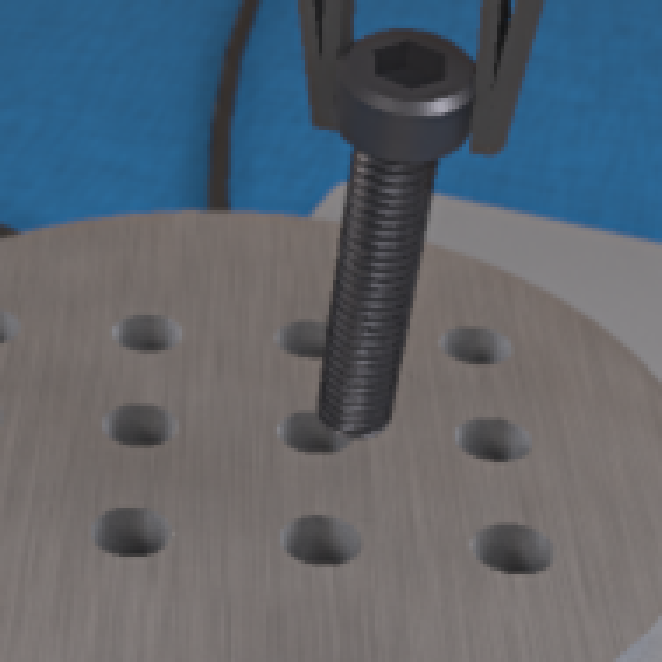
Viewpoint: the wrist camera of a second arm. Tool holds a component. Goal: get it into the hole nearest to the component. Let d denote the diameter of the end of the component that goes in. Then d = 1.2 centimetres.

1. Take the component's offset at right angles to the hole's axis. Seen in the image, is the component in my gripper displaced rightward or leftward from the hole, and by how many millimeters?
Rightward, 3 mm
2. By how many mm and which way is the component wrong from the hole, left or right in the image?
3 mm right
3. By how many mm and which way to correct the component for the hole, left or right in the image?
3 mm left
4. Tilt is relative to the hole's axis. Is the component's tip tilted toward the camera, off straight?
No.
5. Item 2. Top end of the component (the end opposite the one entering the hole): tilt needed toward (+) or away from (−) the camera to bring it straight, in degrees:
-12°
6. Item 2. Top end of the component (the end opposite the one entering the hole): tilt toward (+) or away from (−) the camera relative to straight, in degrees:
12°
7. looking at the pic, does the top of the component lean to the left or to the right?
right
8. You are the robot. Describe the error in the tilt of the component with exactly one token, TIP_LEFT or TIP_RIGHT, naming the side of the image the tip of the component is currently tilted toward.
TIP_LEFT
